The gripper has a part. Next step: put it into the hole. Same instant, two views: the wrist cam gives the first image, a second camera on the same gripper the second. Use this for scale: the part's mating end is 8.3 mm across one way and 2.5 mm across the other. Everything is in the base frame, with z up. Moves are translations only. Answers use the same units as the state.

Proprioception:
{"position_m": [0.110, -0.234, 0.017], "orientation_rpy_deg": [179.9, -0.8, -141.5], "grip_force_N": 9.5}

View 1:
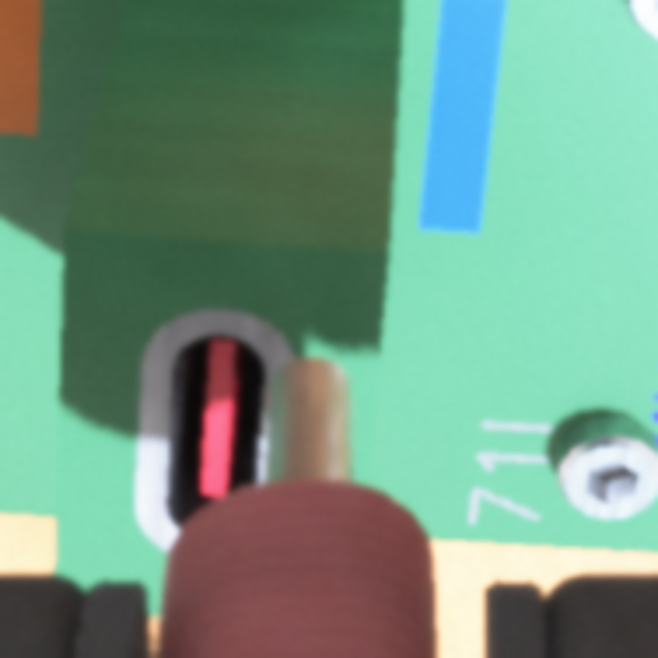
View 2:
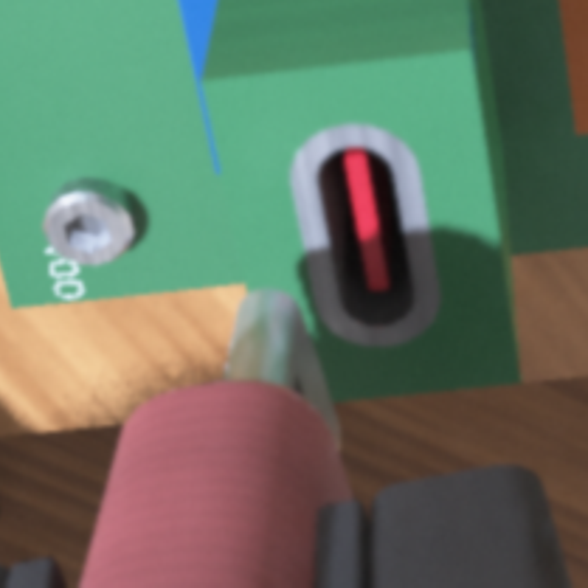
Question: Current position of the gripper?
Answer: [0.110, -0.234, 0.017]
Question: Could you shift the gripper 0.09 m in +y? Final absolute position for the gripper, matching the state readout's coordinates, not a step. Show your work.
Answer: Now at [0.110, -0.234, 0.017]
Move by [0.000, 0.090, 0.000]
x: 0.110 + 0.000 = 0.110
y: -0.234 + 0.090 = -0.144
z: 0.017 + 0.000 = 0.017
Final answer: [0.110, -0.144, 0.017]
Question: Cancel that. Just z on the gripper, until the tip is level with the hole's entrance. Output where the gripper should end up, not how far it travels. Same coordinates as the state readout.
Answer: [0.110, -0.234, 0.014]
